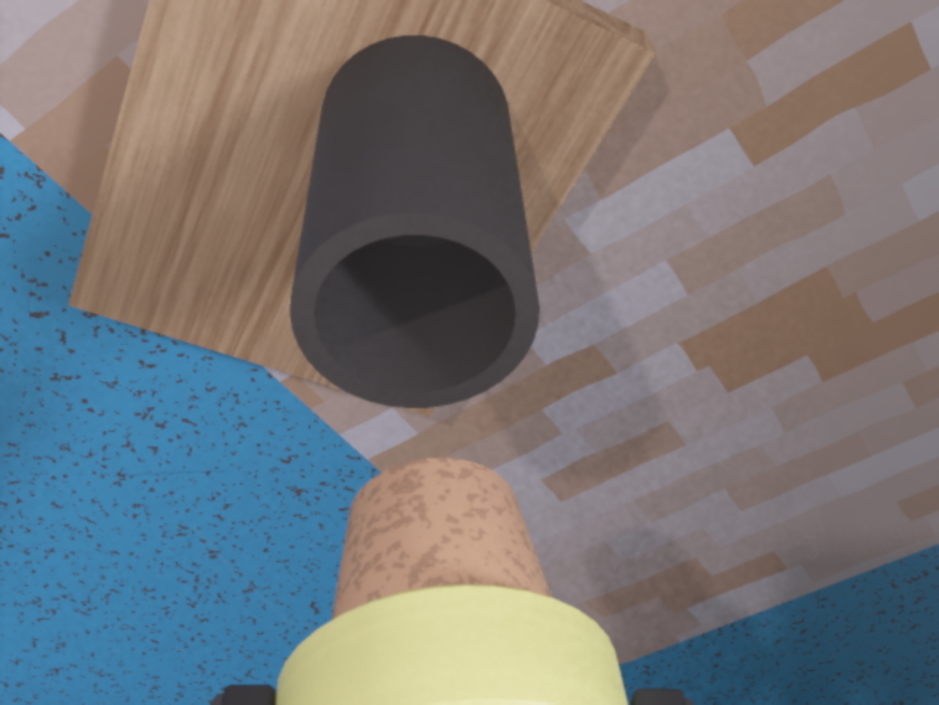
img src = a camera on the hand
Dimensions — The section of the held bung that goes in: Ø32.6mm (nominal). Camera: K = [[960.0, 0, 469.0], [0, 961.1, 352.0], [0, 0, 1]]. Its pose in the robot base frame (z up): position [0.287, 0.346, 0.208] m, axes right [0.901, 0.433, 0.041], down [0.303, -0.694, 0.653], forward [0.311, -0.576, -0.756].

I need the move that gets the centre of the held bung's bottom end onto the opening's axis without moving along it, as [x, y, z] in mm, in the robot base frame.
[-10.7, 17.2, 0.0]

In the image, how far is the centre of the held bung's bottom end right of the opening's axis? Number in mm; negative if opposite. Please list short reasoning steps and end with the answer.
Leading end at (433,515), opening at (415,318)
Gap along the axis ≈ 24.7 mm
Pushed straight in, it lands at (431,406)
Its miss has a component of 15.5 px right
Scale that way ≈ 5.86 px/mm
Offset = 15.5 / 5.86 = 2.6 mm
=> +2.6

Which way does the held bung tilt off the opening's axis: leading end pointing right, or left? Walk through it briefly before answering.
Leading end at (433,515)
30 mm back along its center line: (449,689)
If it were straight, that would be at (436,690)
The difference has a component of 12.5 px right
At about 7.43 px/mm, that's 12.5 / 7.43 = 1.7 mm
Its tail end leans asin(1.7 / 30) = 3° that way, so its leading end points left
=> left

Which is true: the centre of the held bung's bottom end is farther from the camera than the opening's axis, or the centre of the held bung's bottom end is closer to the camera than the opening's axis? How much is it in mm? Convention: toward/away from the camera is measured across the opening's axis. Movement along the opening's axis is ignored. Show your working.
Leading end at (433,515), opening at (415,318)
Gap along the axis ≈ 24.7 mm
Pushed straight in, it lands at (431,406)
Its miss has a component of 88.2 px farther from the camera
Scale that way ≈ 4.39 px/mm
Offset = 88.2 / 4.39 = 20.1 mm
=> 20.1 mm farther

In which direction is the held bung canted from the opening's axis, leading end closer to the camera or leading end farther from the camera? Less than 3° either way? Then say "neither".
neither

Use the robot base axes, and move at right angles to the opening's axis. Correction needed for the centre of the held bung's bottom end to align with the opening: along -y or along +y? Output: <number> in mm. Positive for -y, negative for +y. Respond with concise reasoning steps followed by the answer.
Move right ≈ -2.7 mm, along [0.91, 0.41, 0.00]
Move farther from the camera ≈ -20.1 mm, along [0.41, -0.91, 0.00]
y: -2.7 × 0.41 + -20.1 × -0.91 = 17.2 mm
=> -17.2

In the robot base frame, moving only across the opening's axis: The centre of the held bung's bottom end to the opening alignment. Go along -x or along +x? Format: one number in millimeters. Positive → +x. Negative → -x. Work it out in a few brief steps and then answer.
Move right ≈ -2.7 mm, along [0.91, 0.41, 0.00]
Move farther from the camera ≈ -20.1 mm, along [0.41, -0.91, 0.00]
x: -2.7 × 0.91 + -20.1 × 0.41 = -10.7 mm
=> -10.7

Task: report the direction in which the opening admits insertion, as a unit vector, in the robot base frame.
[0.00, 0.00, -1.00]

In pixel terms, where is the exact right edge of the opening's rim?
(515,318)

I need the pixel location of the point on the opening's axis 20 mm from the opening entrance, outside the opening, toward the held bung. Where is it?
(415,403)

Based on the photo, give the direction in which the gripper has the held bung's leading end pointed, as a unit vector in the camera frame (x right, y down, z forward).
[-0.10, -0.65, 0.75]

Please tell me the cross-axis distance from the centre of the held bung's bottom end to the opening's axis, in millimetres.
20.3
